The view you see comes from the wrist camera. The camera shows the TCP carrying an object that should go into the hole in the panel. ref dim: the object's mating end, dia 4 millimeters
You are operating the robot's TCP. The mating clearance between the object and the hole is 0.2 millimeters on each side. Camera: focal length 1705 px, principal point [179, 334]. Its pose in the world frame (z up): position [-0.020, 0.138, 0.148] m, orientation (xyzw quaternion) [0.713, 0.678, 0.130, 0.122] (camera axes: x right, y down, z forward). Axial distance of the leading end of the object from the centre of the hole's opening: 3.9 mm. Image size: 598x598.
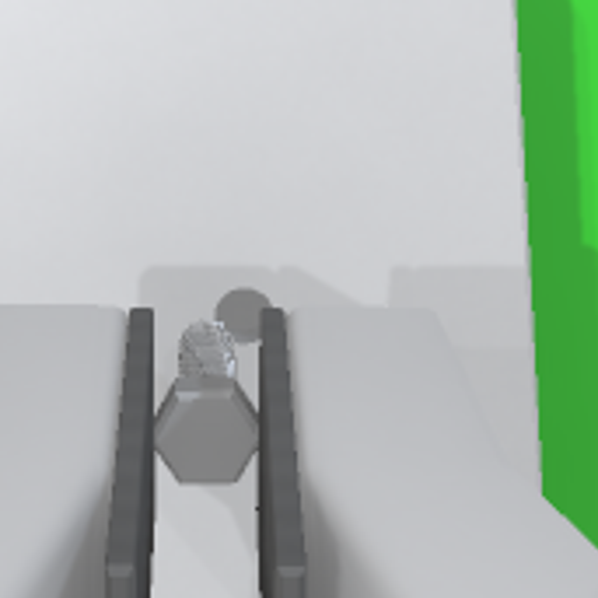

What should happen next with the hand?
Tilt the object's tail end 2 degrees farther from the camera, pivoting on its tip. Move the object 2.9 mm right. Then push it straight in.
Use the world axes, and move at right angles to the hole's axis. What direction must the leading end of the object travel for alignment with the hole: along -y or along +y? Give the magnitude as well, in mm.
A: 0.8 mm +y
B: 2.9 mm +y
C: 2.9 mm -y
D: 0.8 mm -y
B
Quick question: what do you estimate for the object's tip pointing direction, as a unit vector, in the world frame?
[0.04, 0.03, -1.00]
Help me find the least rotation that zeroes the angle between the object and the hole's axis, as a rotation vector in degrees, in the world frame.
[-2, 2, 0]
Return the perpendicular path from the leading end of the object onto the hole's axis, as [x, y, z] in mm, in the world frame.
[-0.6, 2.9, 0.0]
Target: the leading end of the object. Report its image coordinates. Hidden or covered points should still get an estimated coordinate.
[207, 344]
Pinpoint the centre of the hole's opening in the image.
[243, 316]
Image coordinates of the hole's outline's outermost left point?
[214, 320]
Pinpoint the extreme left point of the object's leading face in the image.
[179, 348]
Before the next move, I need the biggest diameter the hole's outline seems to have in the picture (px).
59
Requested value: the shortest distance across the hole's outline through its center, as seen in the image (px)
55
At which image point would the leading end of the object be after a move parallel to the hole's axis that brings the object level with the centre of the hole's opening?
[205, 325]
